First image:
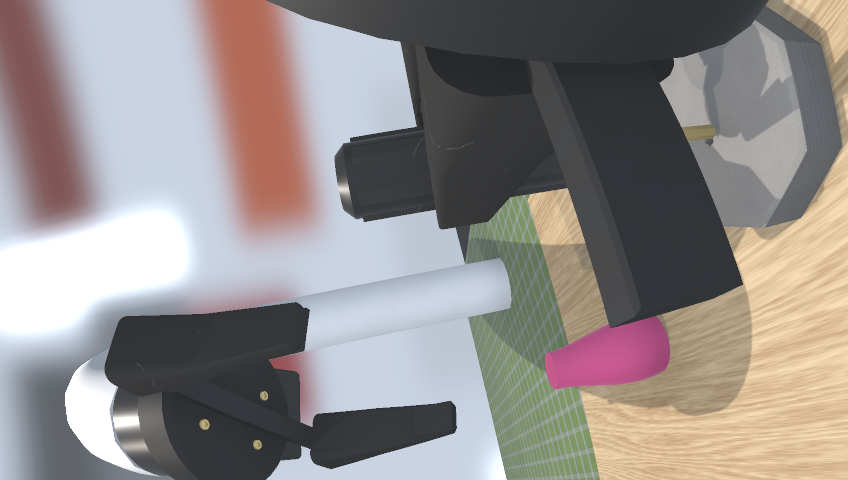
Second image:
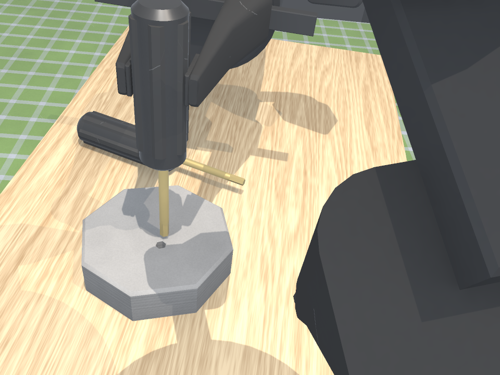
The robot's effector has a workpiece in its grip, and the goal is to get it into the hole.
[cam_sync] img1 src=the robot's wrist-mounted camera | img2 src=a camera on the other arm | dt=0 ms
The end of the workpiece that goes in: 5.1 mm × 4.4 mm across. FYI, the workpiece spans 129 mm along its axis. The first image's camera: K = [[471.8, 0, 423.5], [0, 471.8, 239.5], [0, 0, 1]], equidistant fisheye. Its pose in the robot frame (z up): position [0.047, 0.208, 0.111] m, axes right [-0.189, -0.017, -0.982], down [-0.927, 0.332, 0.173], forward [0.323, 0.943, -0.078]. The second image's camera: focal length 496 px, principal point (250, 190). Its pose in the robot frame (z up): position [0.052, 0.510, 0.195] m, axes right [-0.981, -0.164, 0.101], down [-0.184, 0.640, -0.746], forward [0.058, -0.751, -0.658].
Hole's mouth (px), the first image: (708, 138)
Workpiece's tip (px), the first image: (712, 131)
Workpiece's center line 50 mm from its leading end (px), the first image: (593, 144)
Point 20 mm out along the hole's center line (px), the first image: (666, 143)
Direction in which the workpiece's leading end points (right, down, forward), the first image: [0.98, -0.17, 0.08]
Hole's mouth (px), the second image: (160, 244)
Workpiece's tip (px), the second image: (164, 234)
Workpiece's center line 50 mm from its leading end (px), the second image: (163, 162)
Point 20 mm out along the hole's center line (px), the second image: (160, 218)
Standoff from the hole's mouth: 2 mm
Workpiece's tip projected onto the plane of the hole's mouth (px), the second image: (164, 236)
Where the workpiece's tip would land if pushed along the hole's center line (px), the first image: (716, 131)
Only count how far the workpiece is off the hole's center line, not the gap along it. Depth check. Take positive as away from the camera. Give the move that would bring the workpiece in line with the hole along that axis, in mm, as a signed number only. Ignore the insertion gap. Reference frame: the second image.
-5
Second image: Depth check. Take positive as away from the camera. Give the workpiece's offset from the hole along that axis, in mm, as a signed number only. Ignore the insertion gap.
+5
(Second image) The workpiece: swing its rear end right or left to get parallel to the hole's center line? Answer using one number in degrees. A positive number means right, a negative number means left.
0
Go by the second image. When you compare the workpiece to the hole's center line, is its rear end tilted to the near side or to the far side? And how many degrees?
0°
